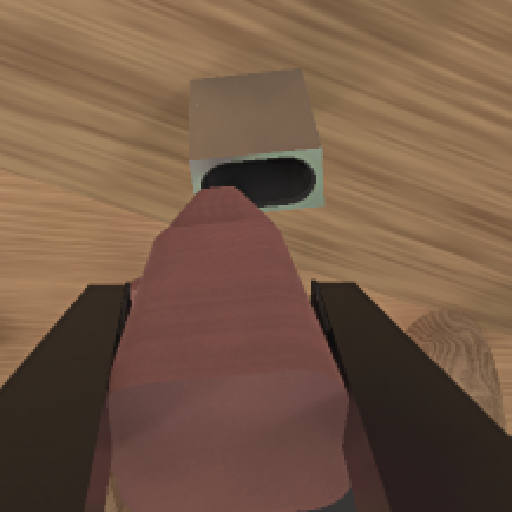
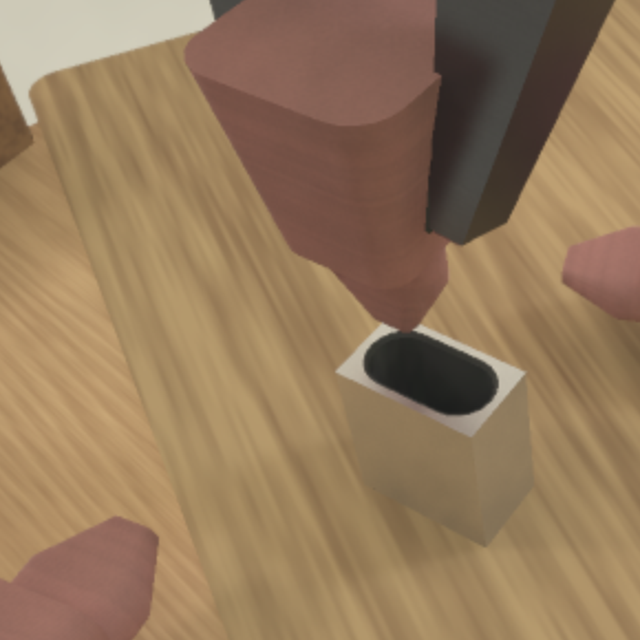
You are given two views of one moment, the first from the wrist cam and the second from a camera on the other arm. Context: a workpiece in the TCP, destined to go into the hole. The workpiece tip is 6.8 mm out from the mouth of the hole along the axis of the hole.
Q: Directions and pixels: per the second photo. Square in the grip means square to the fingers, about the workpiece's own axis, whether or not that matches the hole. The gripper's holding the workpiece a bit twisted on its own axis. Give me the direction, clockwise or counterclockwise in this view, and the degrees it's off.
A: Counterclockwise, 6.8°

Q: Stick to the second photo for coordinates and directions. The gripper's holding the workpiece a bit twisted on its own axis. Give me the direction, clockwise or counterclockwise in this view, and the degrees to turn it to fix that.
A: Clockwise, 6.8°

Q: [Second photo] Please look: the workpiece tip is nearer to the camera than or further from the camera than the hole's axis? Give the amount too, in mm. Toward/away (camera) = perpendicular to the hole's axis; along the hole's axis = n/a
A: further, 9.3 mm

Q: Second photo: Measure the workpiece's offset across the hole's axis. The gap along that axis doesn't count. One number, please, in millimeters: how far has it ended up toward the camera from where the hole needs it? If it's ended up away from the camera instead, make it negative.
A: -9.3 mm

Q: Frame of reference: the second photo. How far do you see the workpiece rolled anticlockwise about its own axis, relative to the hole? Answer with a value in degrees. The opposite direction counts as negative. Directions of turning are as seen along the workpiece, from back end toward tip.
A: 0.4

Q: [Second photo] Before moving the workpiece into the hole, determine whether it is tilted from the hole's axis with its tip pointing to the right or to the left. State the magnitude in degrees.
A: 0.0°

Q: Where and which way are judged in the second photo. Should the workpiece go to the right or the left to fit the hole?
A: It should go to the right.

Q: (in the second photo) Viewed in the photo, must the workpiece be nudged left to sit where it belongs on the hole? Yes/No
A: No
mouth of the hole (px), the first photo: [258, 184]
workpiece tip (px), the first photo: [217, 195]
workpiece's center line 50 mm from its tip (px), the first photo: [226, 384]
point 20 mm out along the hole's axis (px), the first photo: [265, 242]
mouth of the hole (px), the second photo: [430, 372]
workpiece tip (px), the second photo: [395, 317]
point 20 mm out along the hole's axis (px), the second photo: [418, 298]
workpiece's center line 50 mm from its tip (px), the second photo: [354, 100]
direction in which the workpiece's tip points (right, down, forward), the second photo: [0.02, 0.66, 0.75]
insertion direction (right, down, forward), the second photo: [0.02, 0.66, 0.75]
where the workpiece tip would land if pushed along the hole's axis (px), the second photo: [400, 341]
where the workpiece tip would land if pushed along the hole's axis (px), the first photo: [216, 177]

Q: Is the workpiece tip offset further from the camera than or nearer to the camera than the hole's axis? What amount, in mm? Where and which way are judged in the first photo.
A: nearer, 3.2 mm

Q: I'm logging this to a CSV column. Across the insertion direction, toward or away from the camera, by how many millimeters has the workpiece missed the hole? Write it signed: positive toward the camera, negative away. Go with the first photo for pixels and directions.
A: 3.2
